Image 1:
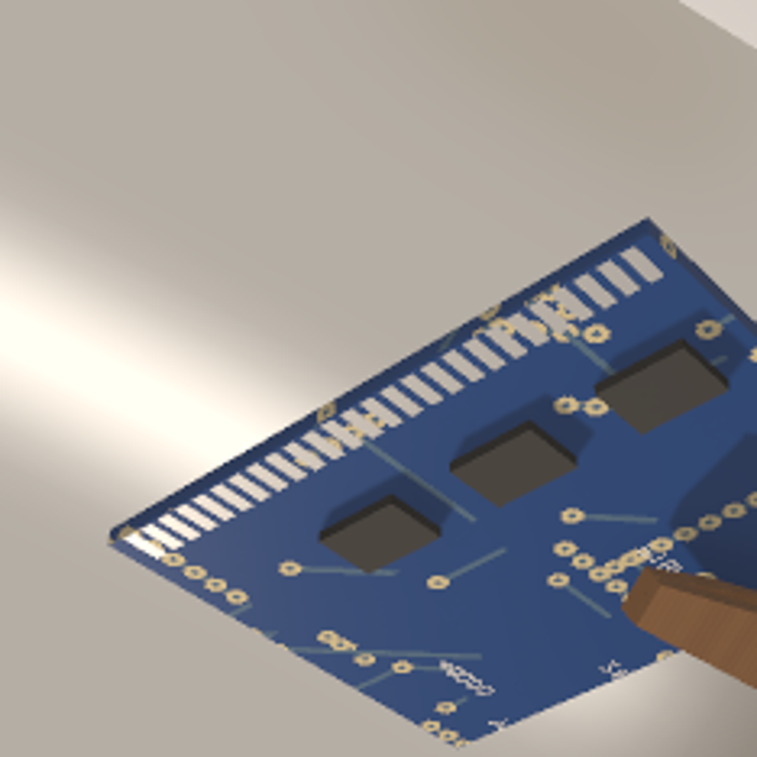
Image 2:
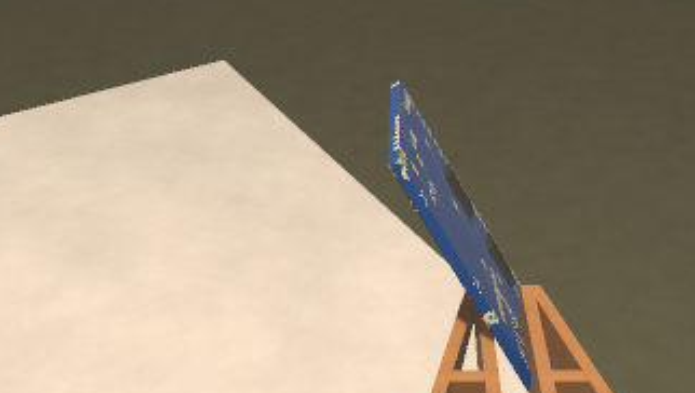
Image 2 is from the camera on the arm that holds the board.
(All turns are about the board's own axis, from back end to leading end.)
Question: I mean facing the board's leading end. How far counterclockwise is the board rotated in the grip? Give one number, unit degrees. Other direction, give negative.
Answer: -30.0
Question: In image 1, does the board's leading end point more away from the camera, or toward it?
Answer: Toward
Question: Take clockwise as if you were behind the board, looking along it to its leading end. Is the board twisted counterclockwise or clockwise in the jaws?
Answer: Counterclockwise
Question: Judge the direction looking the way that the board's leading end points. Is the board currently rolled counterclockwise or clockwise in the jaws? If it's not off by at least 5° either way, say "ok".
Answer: Counterclockwise
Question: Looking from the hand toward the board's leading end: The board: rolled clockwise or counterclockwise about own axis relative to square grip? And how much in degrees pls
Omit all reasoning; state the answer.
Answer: Counterclockwise, 30.0°
